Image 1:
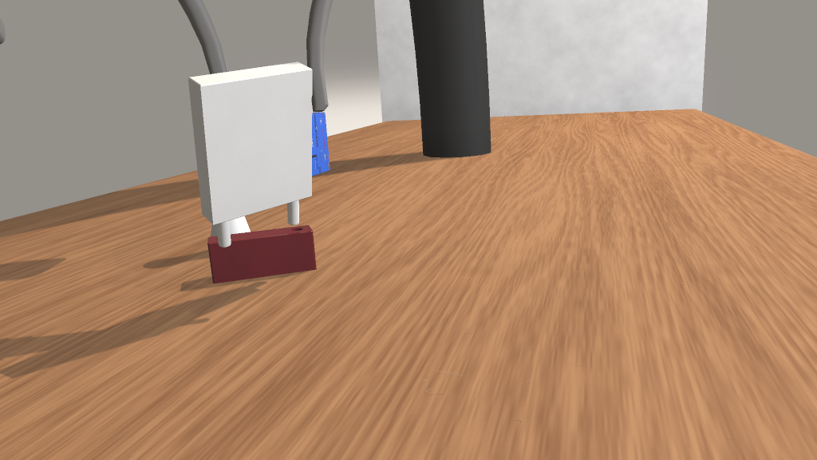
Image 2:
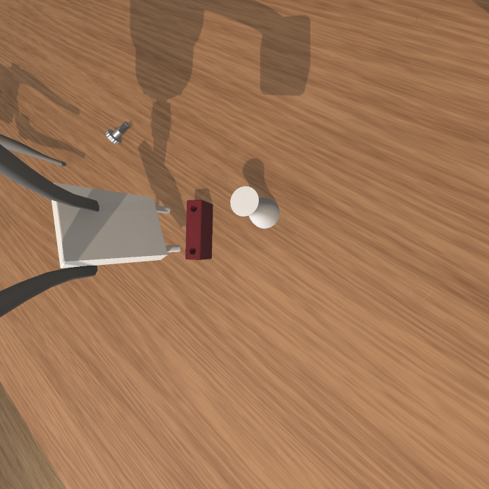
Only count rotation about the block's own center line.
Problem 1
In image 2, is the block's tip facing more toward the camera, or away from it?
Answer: away

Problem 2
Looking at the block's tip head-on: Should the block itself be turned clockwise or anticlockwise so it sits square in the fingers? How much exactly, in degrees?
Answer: 23.7° anticlockwise
